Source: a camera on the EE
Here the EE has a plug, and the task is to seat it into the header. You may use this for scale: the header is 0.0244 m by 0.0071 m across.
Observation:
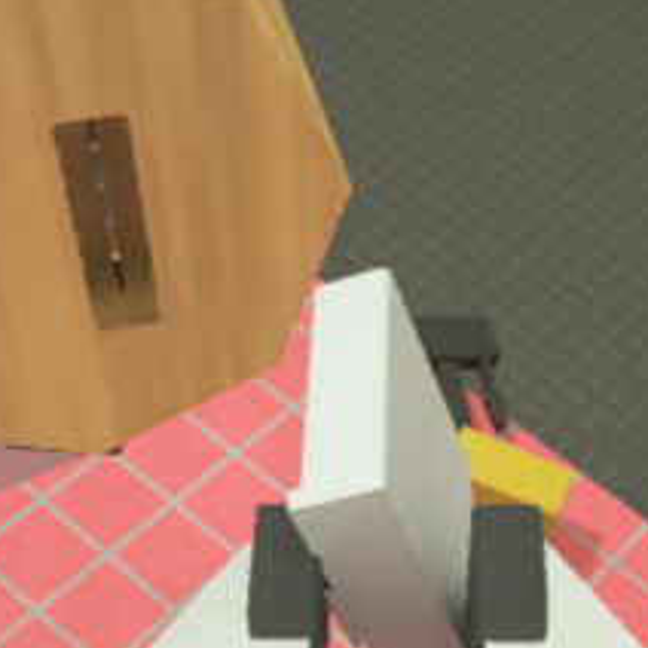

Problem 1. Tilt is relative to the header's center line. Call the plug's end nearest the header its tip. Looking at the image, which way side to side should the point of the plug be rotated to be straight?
Left
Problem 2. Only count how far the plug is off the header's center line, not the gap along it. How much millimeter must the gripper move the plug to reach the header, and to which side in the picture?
22.1 mm to the left
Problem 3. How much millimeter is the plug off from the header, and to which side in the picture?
22.1 mm to the right
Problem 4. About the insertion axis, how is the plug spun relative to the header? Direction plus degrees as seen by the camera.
CCW 19.3°
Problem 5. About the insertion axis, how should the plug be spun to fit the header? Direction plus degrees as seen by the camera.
CW 19.3°
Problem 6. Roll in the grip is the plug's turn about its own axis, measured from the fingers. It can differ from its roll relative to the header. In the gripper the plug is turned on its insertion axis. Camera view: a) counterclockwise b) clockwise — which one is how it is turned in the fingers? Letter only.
a
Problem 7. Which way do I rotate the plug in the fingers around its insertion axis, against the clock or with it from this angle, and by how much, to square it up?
With the clock, 19.6°
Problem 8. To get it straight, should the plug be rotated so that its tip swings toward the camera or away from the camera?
Toward the camera
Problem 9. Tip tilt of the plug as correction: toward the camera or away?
As correction, the tip should be tilted 4.8° toward the camera.
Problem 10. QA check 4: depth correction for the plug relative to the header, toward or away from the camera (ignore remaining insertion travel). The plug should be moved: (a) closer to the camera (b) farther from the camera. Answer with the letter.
a
